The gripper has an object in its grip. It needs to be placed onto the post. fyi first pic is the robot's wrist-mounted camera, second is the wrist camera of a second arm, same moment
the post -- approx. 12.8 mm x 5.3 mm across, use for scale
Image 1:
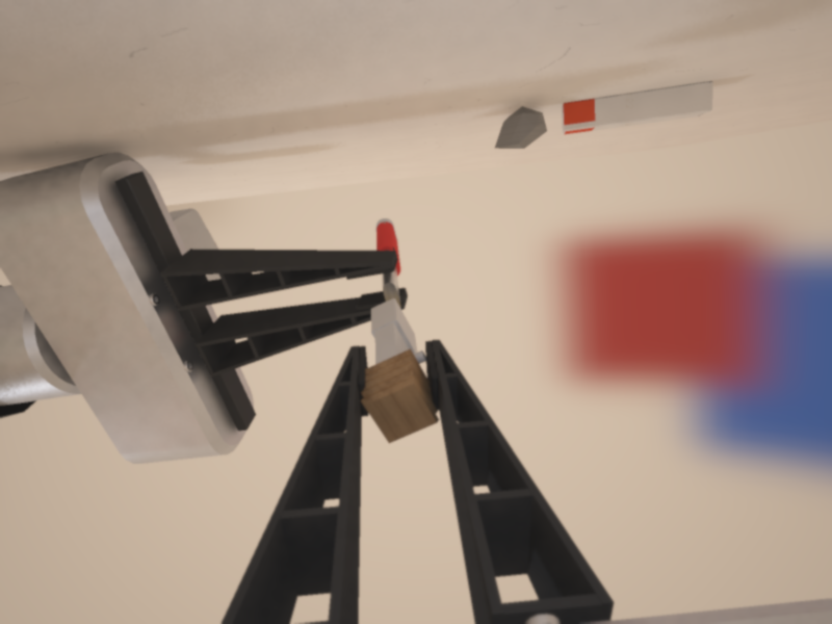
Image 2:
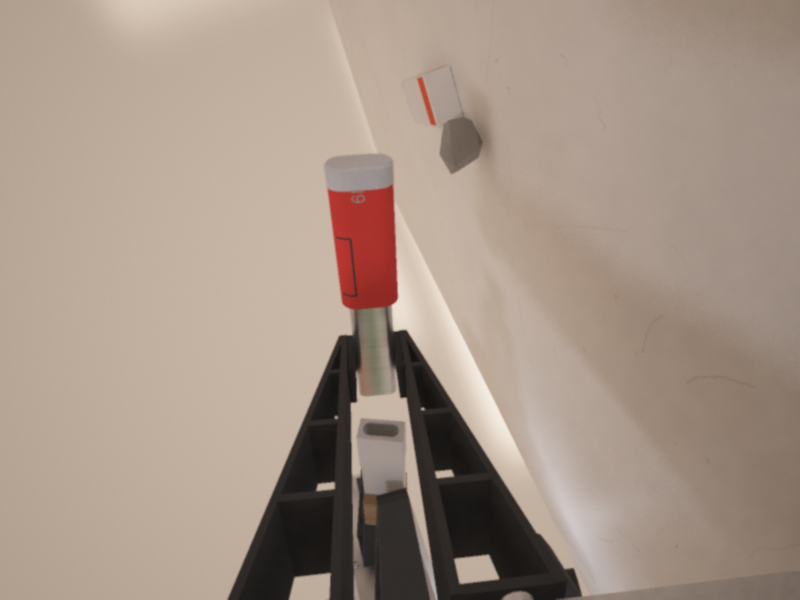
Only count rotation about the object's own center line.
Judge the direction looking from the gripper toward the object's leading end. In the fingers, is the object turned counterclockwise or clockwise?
Counterclockwise
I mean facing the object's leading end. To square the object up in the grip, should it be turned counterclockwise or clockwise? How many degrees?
Counterclockwise, 23°
